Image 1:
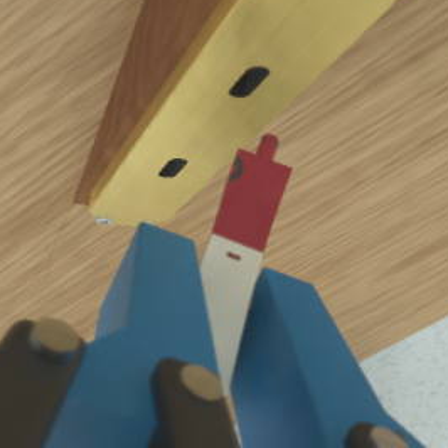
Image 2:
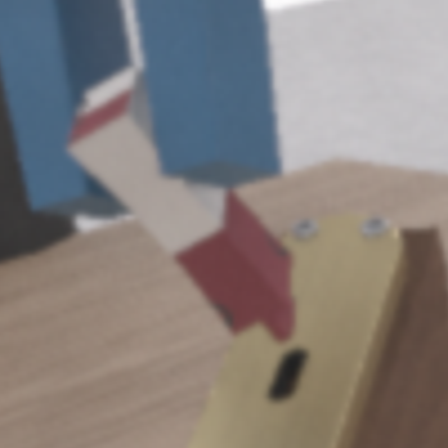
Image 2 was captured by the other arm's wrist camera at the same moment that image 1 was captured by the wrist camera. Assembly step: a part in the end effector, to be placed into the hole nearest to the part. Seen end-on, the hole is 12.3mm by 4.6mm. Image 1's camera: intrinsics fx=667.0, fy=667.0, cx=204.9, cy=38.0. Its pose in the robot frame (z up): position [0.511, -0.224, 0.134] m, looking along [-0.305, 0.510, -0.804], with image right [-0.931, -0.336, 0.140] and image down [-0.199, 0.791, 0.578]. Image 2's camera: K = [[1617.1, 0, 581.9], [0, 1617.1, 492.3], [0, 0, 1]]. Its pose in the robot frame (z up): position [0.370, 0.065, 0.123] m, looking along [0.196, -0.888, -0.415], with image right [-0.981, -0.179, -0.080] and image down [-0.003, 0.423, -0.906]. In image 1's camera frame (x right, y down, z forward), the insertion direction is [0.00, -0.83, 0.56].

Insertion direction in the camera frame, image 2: [0.14, 0.68, 0.72]
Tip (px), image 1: (266, 148)
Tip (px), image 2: (287, 321)

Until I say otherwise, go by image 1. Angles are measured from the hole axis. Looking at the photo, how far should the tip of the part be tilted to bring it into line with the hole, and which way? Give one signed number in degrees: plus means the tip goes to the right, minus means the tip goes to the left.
-19°

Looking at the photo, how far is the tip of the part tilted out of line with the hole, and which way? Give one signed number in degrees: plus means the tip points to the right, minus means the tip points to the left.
19°
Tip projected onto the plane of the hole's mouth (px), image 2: (308, 381)
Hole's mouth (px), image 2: (288, 374)

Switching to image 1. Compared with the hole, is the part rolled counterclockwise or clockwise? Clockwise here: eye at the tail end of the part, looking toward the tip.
Counterclockwise

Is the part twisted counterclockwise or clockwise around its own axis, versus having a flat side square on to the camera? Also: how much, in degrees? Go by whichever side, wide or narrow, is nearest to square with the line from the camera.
3° clockwise
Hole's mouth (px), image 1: (248, 82)

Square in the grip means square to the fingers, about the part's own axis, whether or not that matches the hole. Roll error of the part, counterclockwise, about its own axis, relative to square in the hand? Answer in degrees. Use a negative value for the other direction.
15
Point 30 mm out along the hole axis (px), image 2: (230, 218)
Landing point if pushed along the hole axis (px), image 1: (263, 89)
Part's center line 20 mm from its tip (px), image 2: (203, 223)

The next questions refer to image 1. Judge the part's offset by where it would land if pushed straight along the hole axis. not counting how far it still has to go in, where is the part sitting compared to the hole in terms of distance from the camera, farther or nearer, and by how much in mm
farther, 3.0 mm

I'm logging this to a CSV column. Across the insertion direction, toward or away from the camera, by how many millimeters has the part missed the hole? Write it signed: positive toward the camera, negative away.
-3.0
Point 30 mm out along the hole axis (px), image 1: (256, 243)

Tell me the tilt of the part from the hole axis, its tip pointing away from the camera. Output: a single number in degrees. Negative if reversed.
7

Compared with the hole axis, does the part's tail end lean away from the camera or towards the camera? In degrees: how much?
7° towards
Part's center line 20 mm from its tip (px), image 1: (233, 250)
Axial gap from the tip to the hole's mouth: 12.1 mm
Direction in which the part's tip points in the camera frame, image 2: [0.47, 0.62, 0.63]

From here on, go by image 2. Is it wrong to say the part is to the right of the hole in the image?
No

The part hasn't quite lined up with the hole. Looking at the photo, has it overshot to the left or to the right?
It has overshot to the right.
